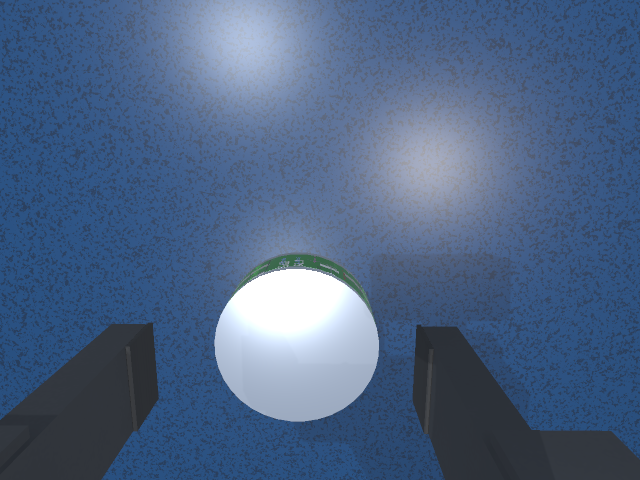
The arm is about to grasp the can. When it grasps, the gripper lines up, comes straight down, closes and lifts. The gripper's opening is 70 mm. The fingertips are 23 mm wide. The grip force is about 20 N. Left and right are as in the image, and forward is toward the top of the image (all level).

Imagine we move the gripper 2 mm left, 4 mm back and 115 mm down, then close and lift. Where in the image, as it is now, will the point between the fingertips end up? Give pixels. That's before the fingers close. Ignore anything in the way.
(300, 263)

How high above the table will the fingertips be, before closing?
22 mm

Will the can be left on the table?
Yes.

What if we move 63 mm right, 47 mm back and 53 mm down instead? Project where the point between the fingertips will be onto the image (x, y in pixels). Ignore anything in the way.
(451, 404)

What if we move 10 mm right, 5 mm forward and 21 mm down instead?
(321, 316)

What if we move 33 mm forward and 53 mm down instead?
(295, 212)

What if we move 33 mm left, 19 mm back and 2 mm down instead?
(169, 418)
